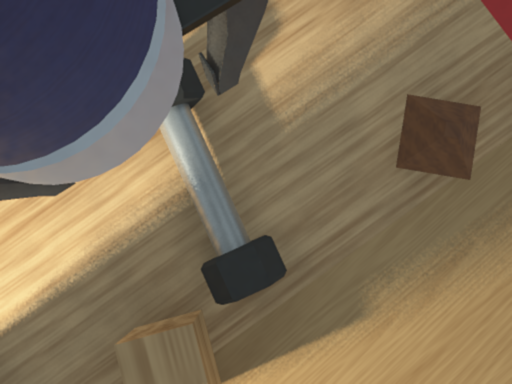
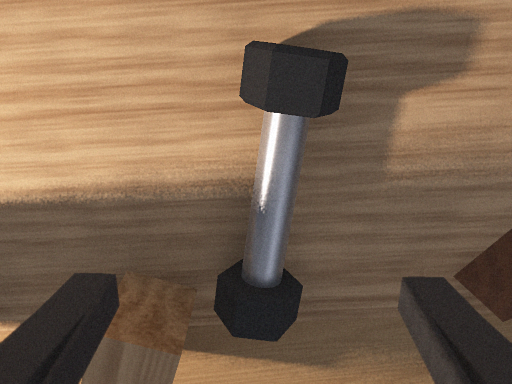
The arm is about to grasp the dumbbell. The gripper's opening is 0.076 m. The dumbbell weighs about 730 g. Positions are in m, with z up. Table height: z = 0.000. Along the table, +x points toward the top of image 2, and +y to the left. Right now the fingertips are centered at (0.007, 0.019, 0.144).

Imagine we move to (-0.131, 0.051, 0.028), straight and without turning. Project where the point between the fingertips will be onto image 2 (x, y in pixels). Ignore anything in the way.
(208, 374)

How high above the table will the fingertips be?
0.028 m

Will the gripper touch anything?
Yes
